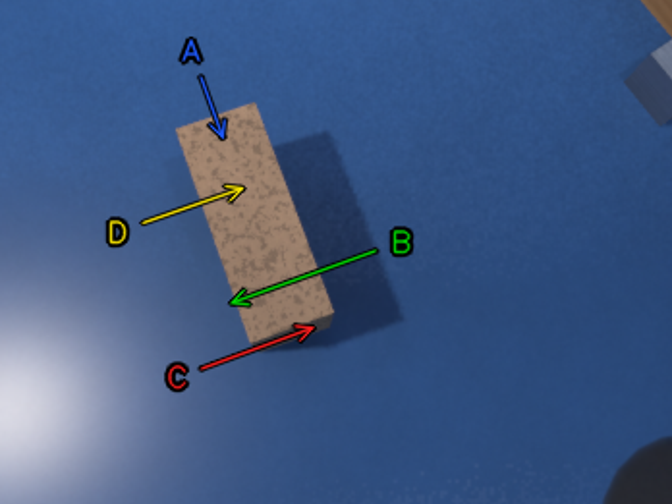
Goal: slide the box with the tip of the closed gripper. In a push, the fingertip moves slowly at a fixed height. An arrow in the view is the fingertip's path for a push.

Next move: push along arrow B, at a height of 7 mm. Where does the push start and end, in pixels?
From (375, 250) to (232, 302)

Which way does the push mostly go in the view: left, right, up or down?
left

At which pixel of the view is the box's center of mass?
(257, 234)

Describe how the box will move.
It slides, and turns clockwise by about 50° (seen from above).
